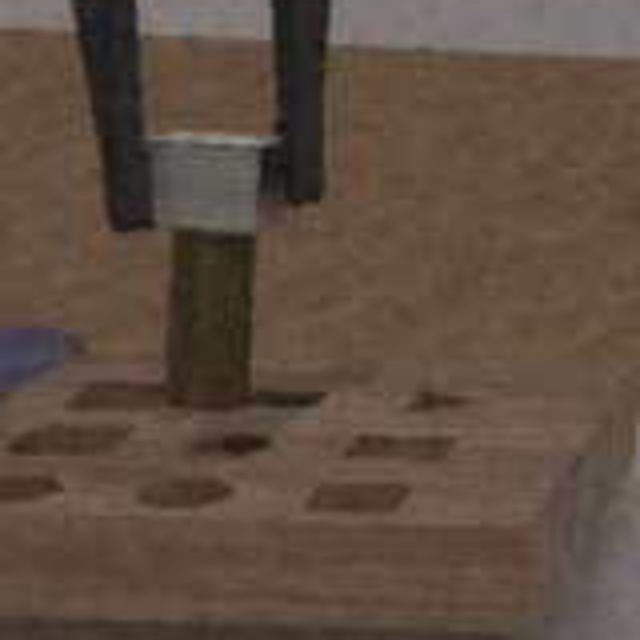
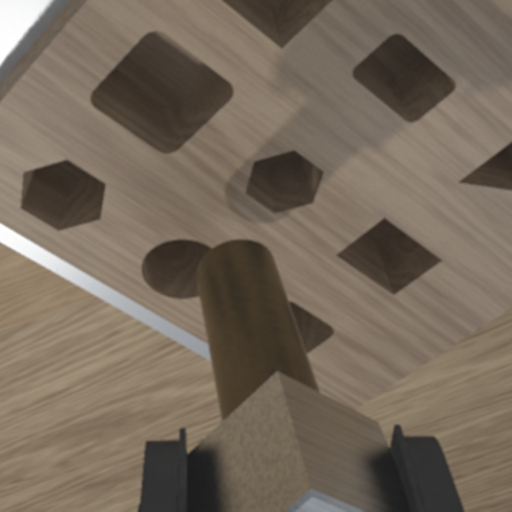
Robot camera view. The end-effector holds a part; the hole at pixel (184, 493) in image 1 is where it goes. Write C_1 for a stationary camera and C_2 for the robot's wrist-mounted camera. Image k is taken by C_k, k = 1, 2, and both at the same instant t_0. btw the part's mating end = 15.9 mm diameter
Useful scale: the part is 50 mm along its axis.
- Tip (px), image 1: [206, 404]
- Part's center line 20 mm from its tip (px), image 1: [211, 297]
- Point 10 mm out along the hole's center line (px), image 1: [181, 440]
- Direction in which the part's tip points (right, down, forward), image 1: [-0.05, 1.00, 0.08]
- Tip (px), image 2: [235, 270]
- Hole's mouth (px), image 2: [182, 269]
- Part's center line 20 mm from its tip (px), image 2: [258, 359]
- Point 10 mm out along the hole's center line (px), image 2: [181, 307]
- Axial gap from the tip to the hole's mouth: 12.1 mm
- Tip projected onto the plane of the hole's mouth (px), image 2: [232, 226]
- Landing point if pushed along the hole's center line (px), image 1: [209, 467]

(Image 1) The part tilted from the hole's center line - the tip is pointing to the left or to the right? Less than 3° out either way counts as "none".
Left

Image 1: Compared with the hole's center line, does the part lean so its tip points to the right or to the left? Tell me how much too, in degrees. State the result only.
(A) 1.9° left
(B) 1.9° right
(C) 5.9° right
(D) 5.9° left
D

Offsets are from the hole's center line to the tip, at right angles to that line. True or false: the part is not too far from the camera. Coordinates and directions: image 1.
False

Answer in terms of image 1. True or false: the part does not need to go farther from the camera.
True

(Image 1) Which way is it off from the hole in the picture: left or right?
Right

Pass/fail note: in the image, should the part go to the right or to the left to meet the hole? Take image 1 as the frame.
To the left

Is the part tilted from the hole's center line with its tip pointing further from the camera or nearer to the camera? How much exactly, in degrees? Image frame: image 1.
5.9° nearer

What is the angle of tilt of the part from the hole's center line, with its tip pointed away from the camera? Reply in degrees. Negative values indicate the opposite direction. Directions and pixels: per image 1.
-5.9

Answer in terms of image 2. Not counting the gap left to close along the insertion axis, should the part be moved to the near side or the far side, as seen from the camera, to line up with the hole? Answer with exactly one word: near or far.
far

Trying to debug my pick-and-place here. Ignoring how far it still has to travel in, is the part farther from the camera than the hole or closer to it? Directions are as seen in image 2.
Closer

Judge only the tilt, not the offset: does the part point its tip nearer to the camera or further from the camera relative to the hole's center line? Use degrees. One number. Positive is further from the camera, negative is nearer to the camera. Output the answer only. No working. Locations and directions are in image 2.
2.9

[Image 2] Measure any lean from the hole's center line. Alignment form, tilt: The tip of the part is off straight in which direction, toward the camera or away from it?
The tip is off straight by 2.9° away from the camera.
